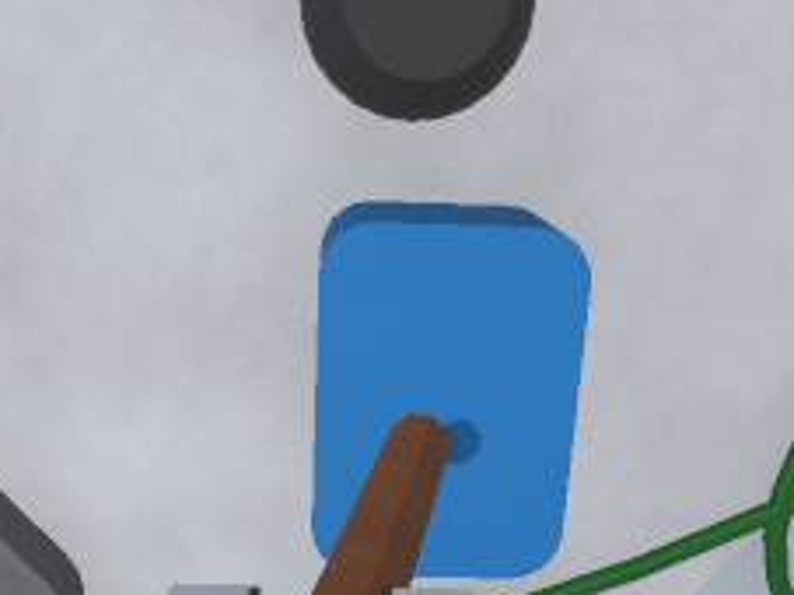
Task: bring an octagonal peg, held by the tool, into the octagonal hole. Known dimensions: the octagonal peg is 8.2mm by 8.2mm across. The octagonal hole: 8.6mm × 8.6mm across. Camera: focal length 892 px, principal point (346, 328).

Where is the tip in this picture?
(419, 441)
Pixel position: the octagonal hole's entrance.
(456, 442)
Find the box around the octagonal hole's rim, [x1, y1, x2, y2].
[432, 420, 480, 464]
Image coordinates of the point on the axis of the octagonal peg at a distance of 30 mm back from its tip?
(380, 544)
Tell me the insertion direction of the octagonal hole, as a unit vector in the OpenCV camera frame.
[-0.01, -0.27, 0.96]
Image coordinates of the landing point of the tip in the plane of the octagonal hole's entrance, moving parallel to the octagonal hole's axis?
(401, 363)
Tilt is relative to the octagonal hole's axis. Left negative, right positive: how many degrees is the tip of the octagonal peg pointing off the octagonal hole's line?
13°
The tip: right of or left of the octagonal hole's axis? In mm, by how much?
left, 5.6 mm
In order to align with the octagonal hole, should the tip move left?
no
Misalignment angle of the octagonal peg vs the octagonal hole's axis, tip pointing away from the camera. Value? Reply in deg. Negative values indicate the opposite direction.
5
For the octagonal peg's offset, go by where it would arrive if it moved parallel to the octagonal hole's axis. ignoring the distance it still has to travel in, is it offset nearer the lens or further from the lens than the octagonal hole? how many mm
nearer the lens, 17.6 mm
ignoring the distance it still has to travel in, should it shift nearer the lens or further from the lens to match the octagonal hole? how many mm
further from the lens, 17.6 mm
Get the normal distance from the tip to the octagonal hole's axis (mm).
18.5 mm
